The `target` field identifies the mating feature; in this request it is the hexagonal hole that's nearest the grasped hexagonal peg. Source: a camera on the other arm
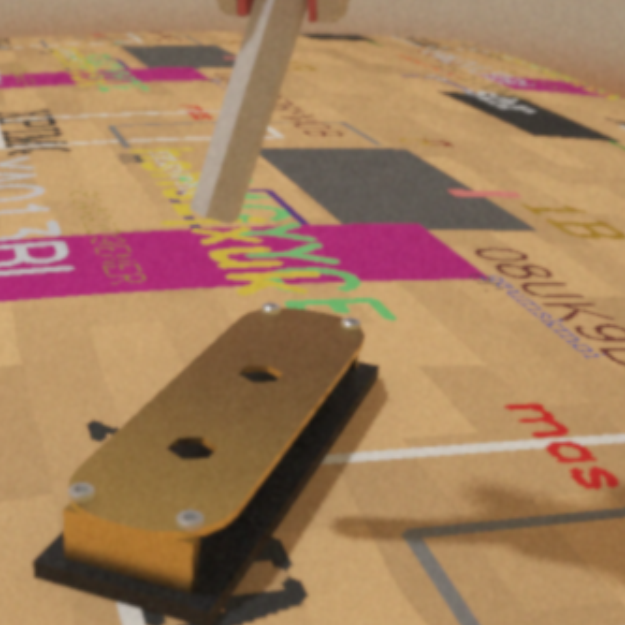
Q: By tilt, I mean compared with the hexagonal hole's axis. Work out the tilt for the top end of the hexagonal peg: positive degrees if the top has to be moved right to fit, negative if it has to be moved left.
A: -16°

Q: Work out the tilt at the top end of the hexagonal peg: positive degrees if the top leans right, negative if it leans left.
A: +16°

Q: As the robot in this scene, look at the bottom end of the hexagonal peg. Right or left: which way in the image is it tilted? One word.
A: left

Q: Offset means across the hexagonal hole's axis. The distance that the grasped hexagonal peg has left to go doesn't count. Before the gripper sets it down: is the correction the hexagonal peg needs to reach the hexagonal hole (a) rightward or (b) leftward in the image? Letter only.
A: b

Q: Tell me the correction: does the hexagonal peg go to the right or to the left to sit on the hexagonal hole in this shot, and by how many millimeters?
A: To the left, 2.8 millimeters
